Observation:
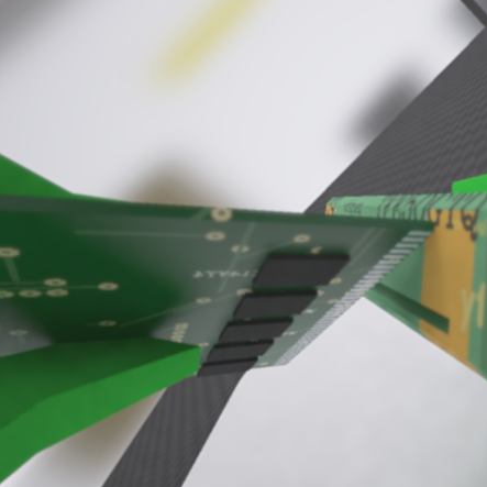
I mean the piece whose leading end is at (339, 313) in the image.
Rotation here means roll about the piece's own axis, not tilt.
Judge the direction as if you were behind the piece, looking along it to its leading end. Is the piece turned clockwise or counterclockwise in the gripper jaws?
counterclockwise
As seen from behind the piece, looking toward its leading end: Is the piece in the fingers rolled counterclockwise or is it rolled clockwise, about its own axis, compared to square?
counterclockwise
